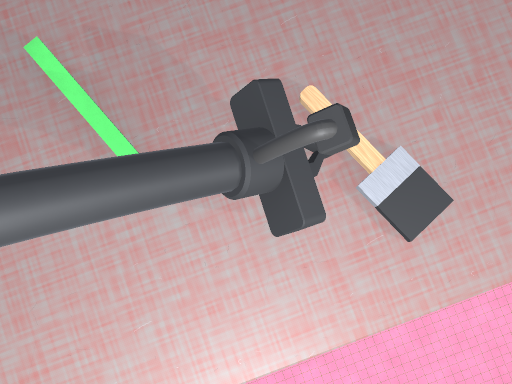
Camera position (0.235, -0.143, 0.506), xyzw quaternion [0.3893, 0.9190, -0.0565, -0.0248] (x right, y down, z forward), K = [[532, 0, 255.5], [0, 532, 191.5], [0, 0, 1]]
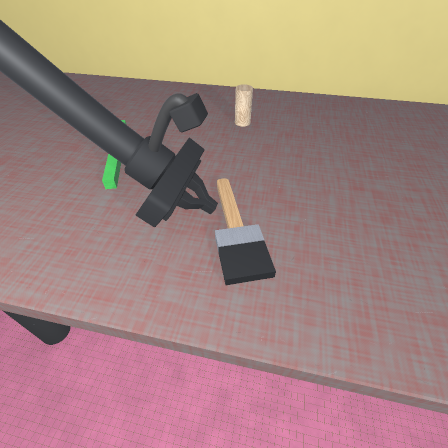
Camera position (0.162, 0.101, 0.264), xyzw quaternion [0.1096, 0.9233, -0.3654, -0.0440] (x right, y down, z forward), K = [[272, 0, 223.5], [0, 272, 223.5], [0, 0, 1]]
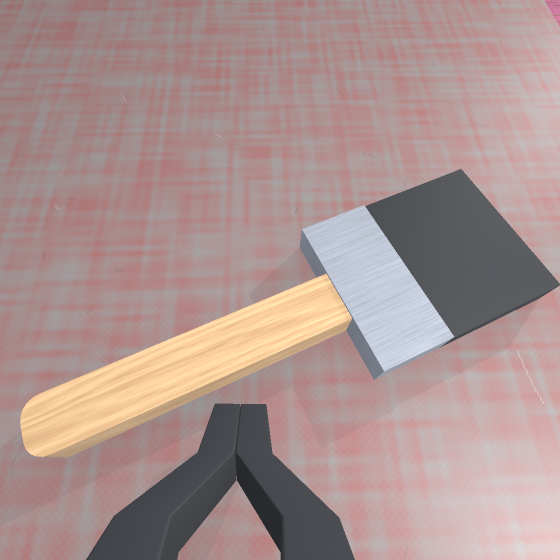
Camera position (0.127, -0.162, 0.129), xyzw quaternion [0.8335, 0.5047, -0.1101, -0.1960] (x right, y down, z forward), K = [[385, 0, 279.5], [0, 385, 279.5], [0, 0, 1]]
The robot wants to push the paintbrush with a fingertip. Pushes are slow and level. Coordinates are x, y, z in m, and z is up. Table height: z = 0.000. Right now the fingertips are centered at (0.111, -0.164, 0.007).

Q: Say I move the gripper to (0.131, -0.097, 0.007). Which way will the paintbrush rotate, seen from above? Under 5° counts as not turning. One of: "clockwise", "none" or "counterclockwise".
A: none
